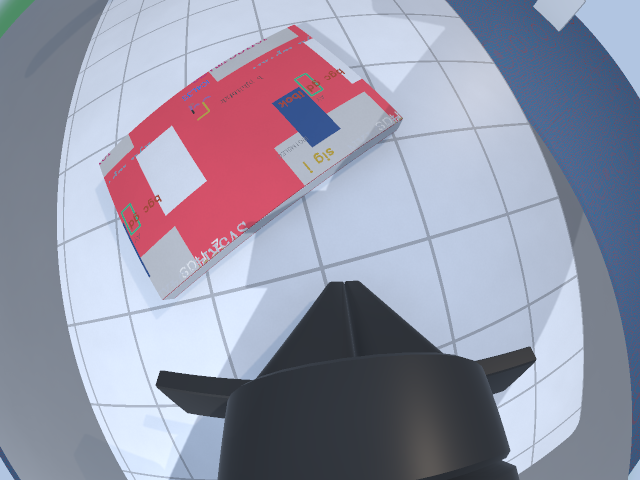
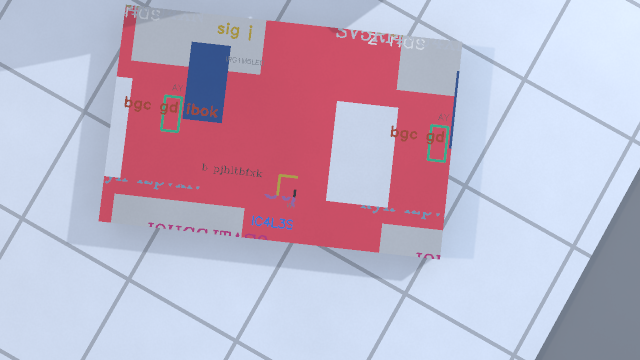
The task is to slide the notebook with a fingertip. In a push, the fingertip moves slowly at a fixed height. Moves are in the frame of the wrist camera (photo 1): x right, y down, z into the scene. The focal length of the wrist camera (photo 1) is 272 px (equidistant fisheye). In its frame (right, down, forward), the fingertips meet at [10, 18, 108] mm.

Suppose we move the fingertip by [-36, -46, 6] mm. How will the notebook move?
It slides along with almost no turn.

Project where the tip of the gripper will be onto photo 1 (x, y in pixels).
[258, 175]

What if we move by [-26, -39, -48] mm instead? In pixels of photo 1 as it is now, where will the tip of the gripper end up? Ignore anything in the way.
[248, 147]

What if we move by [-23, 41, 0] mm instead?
[288, 375]
